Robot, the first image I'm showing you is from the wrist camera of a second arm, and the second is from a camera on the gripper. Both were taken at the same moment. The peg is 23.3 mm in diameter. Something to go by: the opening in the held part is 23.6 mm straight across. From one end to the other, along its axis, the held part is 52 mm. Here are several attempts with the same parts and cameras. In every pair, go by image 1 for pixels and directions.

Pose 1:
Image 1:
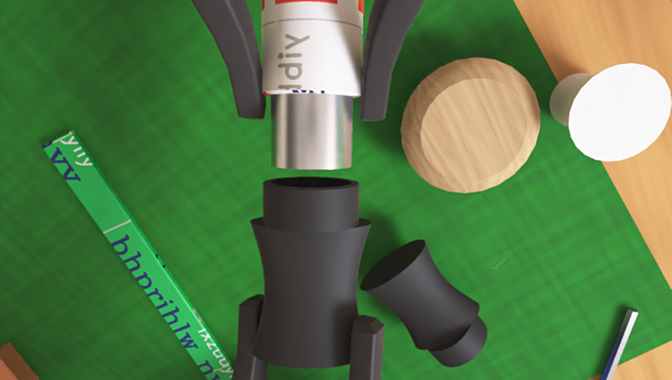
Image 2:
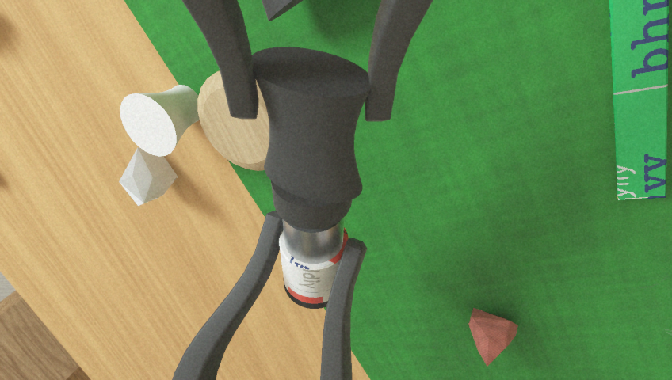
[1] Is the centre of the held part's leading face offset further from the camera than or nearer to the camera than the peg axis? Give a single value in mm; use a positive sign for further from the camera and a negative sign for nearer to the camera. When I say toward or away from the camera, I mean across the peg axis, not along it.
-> 0.0
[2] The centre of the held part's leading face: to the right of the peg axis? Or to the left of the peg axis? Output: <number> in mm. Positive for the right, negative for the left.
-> 0.0
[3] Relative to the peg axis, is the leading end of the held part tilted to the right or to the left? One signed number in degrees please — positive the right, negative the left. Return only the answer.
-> 0
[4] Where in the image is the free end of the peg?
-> [311, 165]
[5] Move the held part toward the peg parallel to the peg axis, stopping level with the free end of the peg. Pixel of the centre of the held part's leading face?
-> [311, 165]
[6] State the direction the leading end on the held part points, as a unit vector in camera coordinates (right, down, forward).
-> [0.02, -0.99, -0.15]

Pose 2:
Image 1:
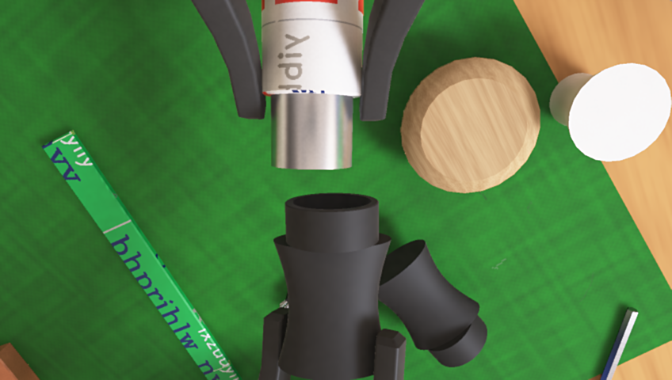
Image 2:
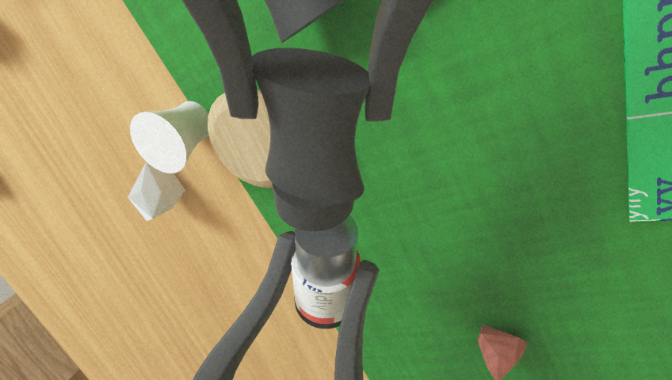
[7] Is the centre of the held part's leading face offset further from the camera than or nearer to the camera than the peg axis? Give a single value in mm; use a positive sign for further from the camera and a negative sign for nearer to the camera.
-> 2.6
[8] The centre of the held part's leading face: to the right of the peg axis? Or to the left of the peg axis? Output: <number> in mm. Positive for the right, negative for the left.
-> 6.1
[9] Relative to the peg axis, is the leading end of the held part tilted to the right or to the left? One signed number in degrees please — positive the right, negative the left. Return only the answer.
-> -2
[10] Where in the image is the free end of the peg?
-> [311, 165]
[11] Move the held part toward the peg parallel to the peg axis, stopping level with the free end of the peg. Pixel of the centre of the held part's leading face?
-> [332, 165]
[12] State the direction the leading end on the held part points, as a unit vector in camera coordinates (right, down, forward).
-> [-0.01, -0.99, -0.17]

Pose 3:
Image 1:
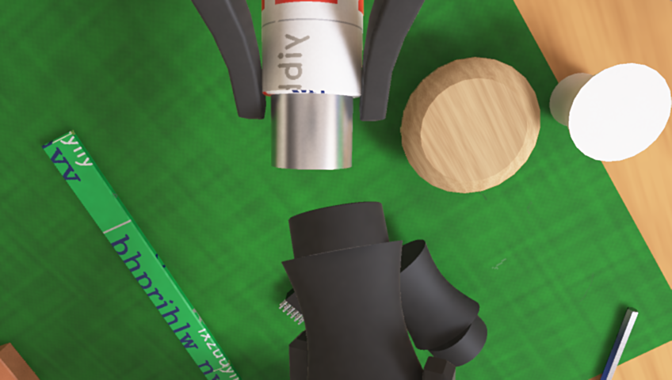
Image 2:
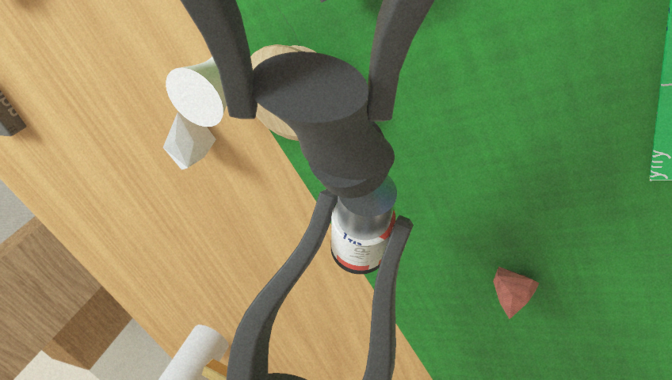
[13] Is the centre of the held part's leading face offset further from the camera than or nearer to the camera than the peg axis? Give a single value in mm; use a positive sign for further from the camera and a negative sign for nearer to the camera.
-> 0.5
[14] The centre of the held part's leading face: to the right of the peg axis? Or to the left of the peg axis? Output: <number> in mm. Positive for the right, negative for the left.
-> 7.0
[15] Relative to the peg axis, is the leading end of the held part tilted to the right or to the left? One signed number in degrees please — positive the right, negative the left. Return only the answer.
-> -10
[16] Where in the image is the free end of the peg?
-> [311, 165]
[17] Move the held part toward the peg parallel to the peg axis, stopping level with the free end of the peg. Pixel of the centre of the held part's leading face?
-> [335, 165]
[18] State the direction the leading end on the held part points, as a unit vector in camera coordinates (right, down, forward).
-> [-0.17, -0.97, 0.18]

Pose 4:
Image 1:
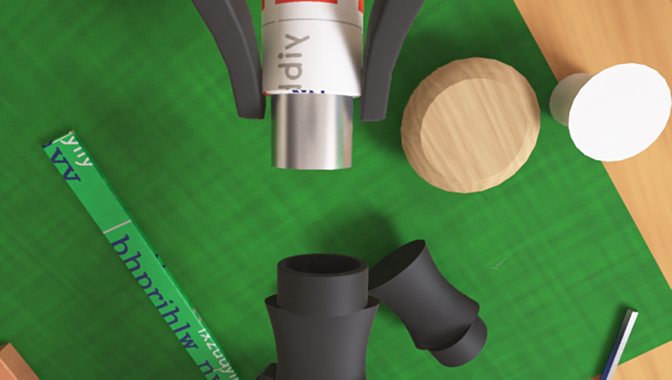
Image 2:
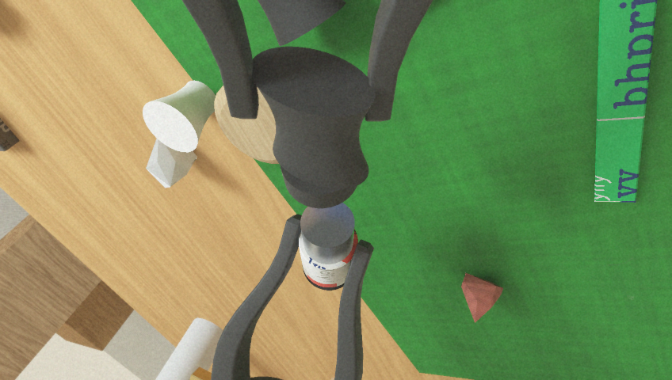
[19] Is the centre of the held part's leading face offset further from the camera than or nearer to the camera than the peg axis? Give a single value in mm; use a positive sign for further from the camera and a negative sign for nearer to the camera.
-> 3.8
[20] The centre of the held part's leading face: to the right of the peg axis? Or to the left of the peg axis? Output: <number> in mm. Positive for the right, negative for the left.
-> 3.7
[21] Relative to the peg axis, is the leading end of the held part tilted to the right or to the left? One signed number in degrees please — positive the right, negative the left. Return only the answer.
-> 0
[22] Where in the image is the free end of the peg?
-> [311, 165]
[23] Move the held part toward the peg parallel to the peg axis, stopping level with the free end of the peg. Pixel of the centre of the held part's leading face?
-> [324, 164]
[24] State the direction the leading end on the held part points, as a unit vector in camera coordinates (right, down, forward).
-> [0.02, -1.00, -0.08]

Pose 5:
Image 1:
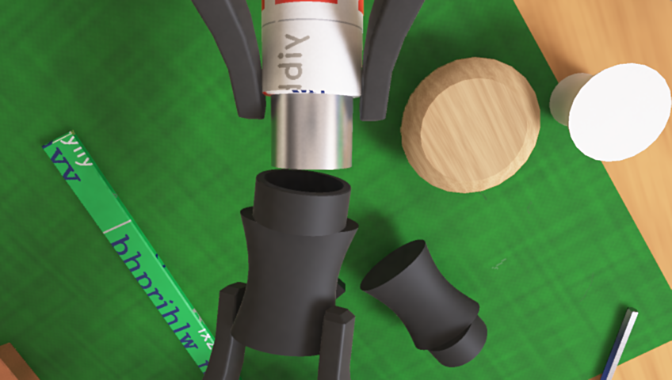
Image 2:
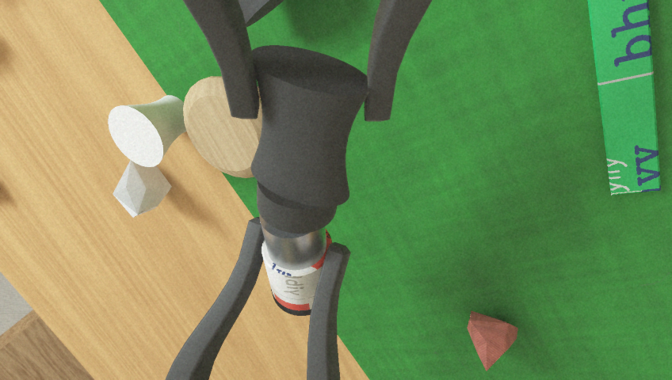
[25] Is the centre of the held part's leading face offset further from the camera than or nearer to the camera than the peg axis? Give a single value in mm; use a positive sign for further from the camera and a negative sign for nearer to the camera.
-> 1.2
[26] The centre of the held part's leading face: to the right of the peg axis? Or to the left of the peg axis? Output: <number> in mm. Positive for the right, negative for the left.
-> -2.1
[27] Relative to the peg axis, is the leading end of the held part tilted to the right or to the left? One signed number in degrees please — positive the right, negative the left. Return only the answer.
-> 6
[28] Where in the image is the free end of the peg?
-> [311, 165]
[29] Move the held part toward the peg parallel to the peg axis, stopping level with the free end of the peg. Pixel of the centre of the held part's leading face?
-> [304, 165]
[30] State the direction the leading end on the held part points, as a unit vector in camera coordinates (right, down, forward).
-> [0.13, -0.96, -0.26]
